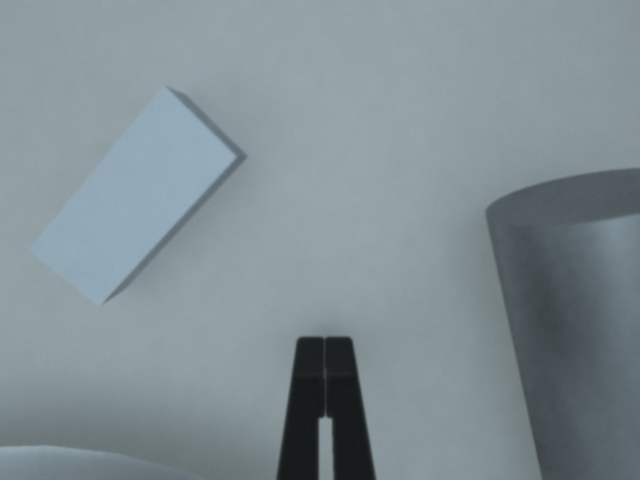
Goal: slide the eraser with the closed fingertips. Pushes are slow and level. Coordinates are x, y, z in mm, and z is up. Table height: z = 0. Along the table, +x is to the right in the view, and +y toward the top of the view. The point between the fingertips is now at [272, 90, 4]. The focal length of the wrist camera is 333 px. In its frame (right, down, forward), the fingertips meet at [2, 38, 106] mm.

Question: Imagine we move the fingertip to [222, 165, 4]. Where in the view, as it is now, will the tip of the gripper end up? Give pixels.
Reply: [136, 106]

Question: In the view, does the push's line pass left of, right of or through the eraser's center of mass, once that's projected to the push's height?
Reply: Right of it

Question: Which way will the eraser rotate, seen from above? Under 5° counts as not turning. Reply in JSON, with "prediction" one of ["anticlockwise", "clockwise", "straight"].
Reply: {"prediction": "anticlockwise"}
